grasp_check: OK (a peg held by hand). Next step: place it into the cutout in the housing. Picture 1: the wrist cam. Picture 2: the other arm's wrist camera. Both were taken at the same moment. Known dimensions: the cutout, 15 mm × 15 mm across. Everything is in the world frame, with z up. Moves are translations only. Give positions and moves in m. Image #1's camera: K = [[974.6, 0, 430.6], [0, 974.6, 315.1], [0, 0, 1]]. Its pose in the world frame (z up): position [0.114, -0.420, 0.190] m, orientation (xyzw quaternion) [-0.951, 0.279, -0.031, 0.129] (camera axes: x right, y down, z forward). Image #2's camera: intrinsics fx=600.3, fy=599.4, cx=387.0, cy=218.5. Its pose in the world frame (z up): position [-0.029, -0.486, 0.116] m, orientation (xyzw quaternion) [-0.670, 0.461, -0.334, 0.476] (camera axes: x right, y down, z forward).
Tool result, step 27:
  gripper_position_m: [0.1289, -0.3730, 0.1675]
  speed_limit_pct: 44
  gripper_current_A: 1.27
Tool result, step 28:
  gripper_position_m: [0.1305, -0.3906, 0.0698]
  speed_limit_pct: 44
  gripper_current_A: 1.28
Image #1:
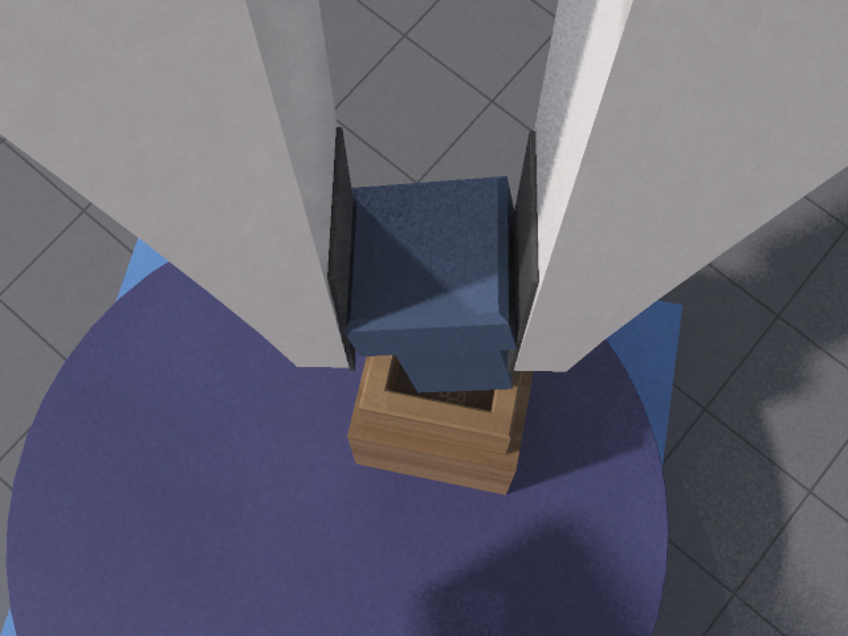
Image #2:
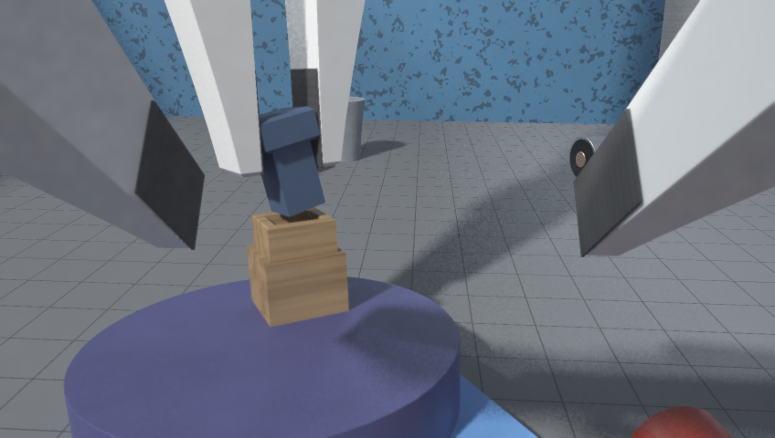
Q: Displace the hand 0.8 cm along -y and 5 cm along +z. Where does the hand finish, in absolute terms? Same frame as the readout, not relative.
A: [0.1305, -0.3986, 0.1198]
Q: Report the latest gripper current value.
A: 1.28 A
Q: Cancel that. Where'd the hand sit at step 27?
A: [0.1289, -0.3730, 0.1675]
